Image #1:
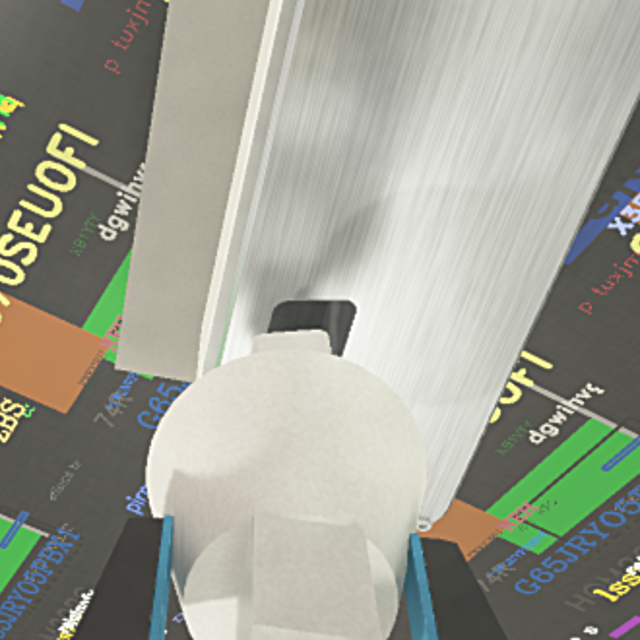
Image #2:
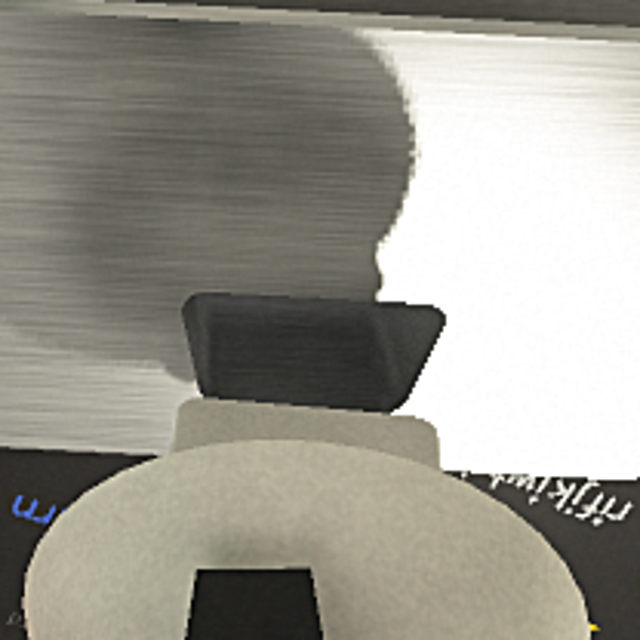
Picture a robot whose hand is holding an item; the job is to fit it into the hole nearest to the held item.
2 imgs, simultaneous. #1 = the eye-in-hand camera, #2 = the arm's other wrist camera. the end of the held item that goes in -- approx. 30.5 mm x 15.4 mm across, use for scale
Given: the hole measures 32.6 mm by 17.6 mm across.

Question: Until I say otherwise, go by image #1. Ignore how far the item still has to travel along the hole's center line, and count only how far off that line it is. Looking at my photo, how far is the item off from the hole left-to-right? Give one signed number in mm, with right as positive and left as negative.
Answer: -5.0 mm
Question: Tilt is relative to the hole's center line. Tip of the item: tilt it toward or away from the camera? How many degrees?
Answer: Toward, 6°
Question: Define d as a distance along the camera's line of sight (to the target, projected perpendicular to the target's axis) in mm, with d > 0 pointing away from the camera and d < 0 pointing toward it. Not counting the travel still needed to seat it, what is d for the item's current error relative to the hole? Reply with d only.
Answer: -2.6
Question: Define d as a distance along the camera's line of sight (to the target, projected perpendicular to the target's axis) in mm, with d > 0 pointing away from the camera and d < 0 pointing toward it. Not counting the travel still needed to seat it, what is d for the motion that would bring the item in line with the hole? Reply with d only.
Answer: 2.6
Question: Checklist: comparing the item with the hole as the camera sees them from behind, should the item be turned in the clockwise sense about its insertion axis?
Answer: Yes
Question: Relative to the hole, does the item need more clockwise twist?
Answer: Yes.
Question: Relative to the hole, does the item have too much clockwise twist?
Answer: No.
